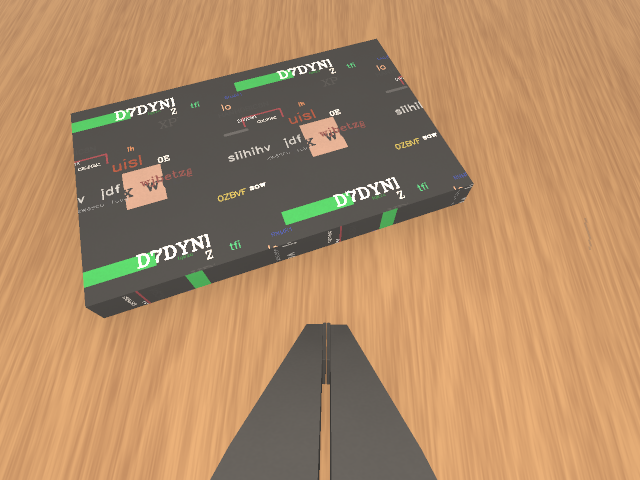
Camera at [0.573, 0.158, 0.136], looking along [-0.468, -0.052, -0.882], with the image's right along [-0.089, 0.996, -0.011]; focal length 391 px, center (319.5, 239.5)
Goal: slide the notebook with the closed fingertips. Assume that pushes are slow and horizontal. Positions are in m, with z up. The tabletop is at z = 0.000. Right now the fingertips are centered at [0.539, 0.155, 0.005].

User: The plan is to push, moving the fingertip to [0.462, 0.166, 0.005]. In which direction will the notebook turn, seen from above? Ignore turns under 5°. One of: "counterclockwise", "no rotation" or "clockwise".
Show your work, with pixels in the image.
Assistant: The push goes from [326, 333] to [365, 156].
In the image, it goes mostly up.
The center of mass is at [261, 156].
The push's line passes right of the center of mass.
Pushing up, right of the center of mass, turns it counterclockwise.
Answer: counterclockwise
